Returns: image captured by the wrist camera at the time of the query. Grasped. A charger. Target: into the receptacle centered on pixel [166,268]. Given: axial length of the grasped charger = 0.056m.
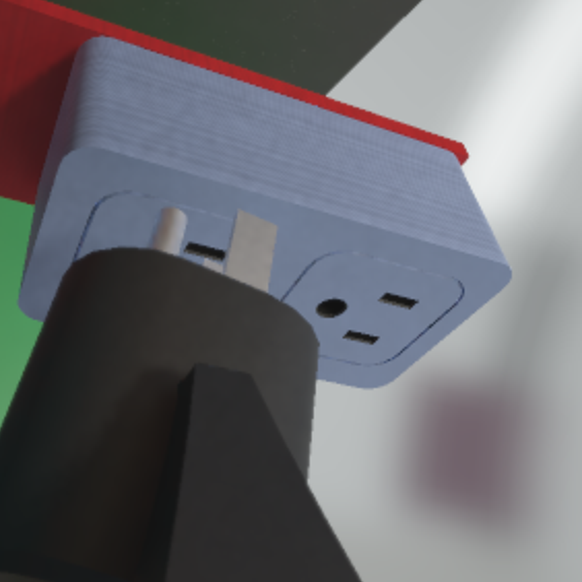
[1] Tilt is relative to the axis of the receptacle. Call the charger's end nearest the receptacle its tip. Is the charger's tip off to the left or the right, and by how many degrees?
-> The right, 13.2°

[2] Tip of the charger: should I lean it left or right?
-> Left.

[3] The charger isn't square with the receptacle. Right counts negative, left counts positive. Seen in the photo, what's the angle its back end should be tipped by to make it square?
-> -13.2°

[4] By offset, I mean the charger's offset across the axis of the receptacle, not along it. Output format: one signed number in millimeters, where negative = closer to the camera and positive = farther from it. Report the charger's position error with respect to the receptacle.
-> -16.9

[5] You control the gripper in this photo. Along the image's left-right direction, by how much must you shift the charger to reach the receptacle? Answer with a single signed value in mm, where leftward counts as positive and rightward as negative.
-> +7.2 mm

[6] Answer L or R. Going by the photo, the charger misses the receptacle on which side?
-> R

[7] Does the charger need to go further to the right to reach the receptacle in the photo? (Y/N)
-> N
